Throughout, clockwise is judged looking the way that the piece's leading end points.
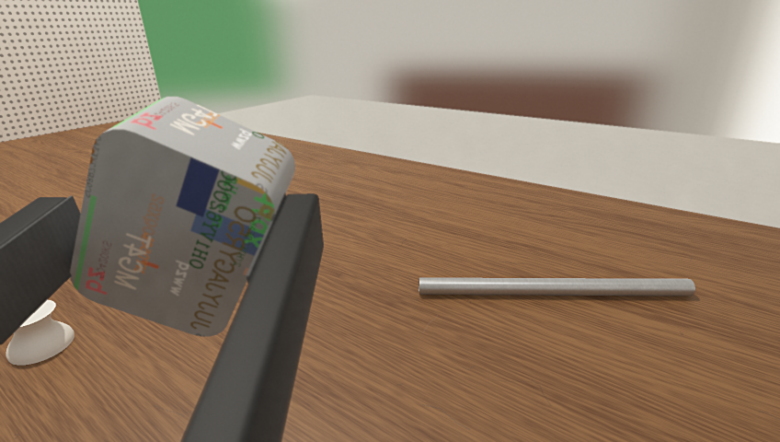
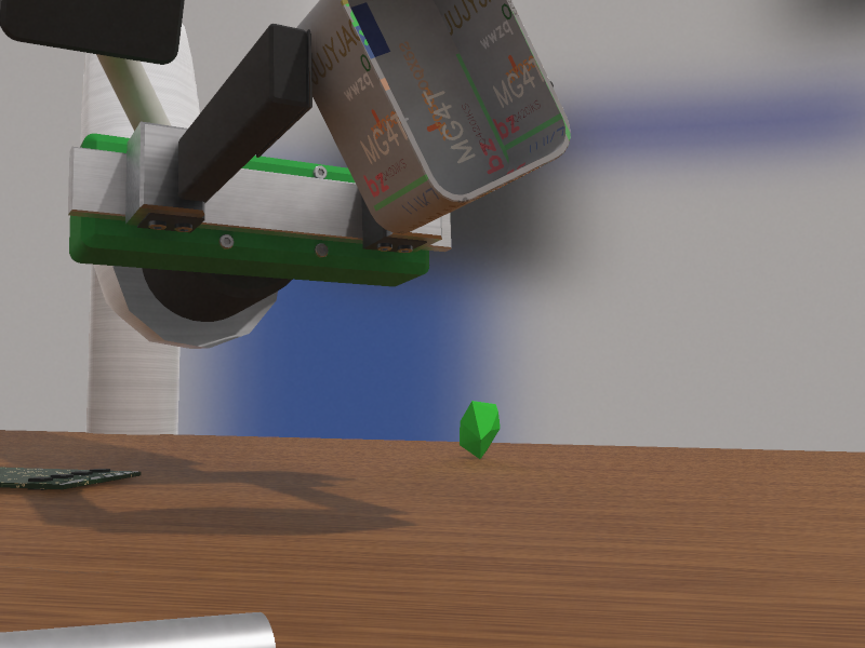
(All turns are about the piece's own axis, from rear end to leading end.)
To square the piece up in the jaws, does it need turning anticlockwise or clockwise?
anticlockwise

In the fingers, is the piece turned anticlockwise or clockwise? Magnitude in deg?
28 degrees clockwise
